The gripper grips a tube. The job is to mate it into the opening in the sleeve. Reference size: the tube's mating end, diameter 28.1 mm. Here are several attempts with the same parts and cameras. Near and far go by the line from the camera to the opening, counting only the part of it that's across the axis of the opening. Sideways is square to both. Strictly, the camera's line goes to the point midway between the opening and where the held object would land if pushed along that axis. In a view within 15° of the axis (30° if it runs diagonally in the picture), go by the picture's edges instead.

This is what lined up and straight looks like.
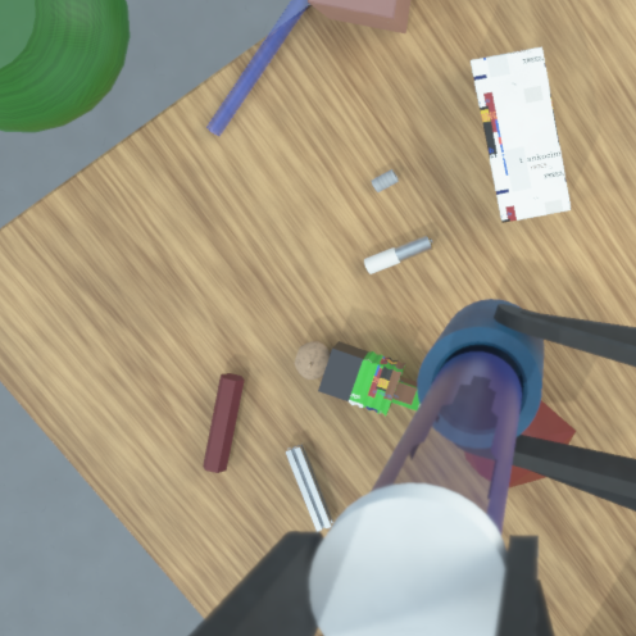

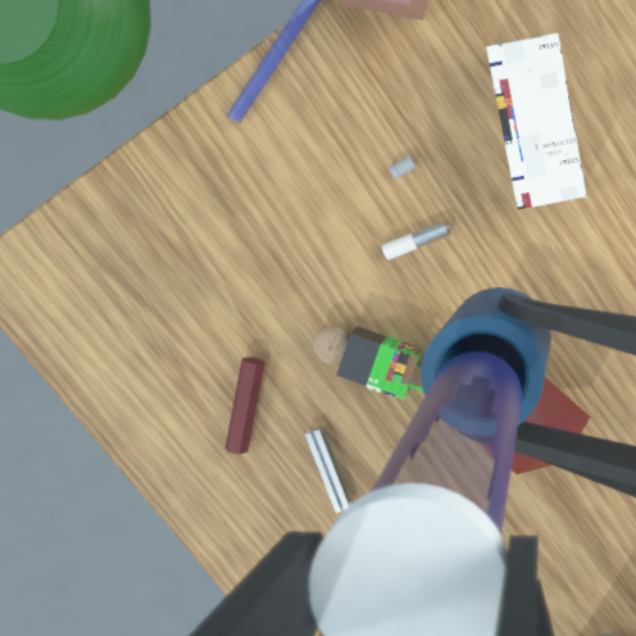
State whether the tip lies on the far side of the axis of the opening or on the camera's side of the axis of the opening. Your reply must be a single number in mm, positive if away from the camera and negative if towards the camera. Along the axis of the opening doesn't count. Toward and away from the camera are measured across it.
3
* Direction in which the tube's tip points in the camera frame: [0.01, -0.19, 0.98]

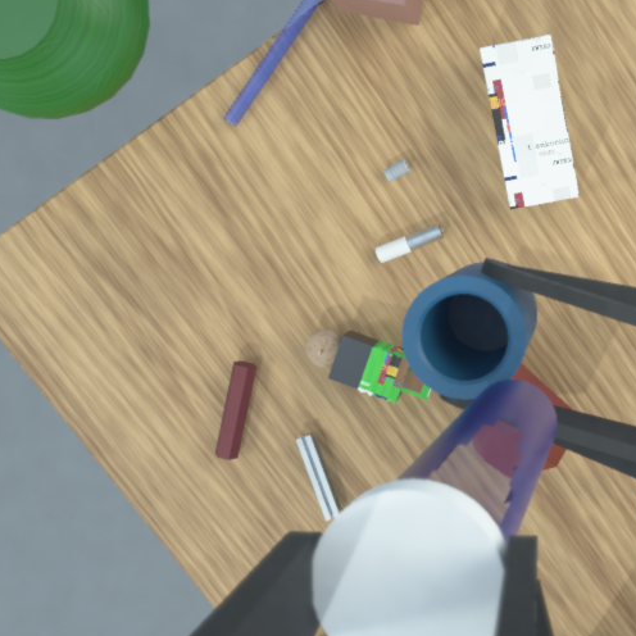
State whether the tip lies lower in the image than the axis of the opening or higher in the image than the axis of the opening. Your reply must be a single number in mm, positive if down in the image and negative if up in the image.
25
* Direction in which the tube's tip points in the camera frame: [0.10, -0.11, 0.99]

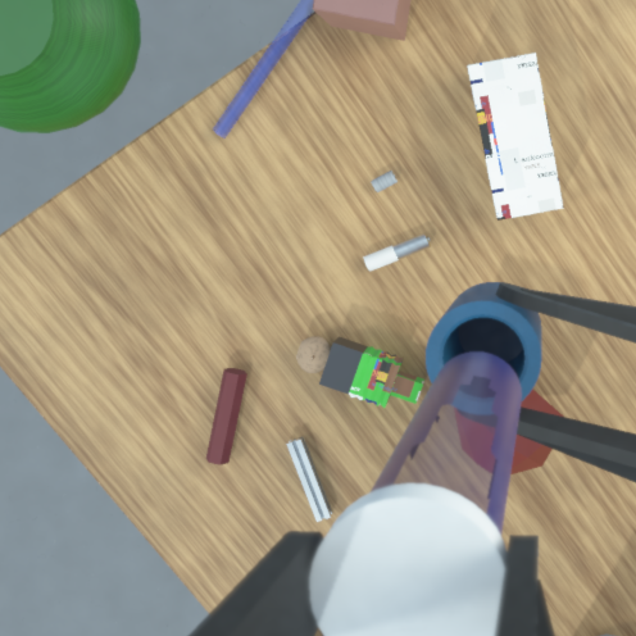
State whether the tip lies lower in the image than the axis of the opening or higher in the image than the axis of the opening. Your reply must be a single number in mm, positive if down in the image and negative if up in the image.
6
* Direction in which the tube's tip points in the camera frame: [0.01, -0.19, 0.98]
